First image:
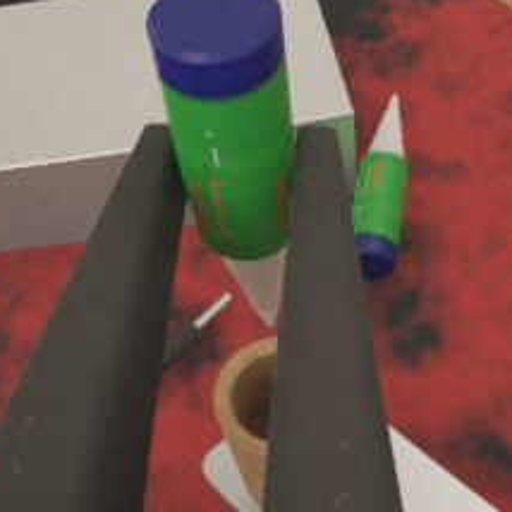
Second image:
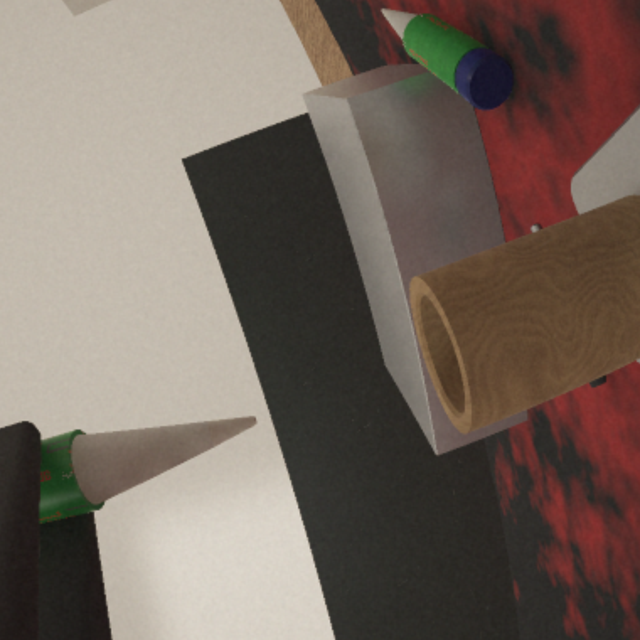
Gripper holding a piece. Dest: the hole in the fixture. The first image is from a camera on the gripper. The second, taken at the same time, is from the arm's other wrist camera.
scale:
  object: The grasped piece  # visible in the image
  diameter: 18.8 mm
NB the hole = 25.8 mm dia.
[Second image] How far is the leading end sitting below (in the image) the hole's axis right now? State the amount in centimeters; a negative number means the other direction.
0.02
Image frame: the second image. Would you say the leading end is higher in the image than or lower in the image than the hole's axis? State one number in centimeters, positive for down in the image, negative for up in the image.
0.02
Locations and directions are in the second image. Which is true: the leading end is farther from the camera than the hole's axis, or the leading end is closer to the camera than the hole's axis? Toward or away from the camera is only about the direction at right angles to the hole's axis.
Closer
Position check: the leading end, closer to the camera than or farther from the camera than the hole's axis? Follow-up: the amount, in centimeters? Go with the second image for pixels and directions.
0.17 cm closer
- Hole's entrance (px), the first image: (282, 395)
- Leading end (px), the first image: (270, 322)
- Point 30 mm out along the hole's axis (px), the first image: (270, 341)
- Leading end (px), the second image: (255, 420)
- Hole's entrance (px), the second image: (439, 355)
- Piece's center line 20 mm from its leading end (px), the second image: (166, 447)
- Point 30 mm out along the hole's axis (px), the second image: (306, 402)
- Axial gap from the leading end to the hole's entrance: 4.11 cm
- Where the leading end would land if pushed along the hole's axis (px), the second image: (441, 355)
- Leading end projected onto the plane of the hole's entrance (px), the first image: (286, 400)
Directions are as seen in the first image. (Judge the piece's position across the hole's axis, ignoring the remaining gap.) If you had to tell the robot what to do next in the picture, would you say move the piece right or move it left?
I'd say move it left.
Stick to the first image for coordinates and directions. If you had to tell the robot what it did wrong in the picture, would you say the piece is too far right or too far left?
I'd say it's too far right.
